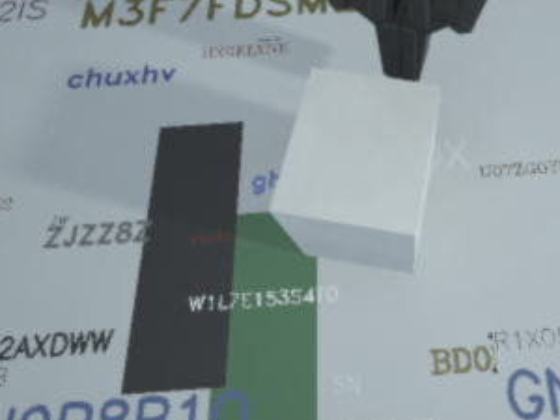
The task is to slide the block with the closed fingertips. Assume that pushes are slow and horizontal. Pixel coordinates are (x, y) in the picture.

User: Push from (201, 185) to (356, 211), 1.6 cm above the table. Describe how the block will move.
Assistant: It slides, and turns counterclockwise by about 20° (seen from above).
